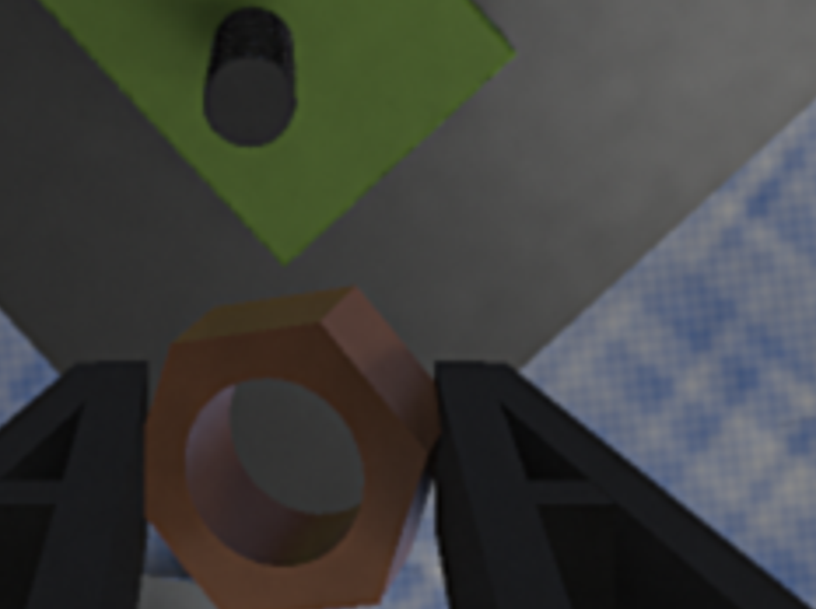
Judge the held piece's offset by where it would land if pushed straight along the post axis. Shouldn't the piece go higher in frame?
Yes
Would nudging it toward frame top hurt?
No
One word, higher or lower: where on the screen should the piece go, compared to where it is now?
higher
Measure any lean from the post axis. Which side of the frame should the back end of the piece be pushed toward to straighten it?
Right
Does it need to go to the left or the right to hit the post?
left
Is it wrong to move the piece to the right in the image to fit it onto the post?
Yes
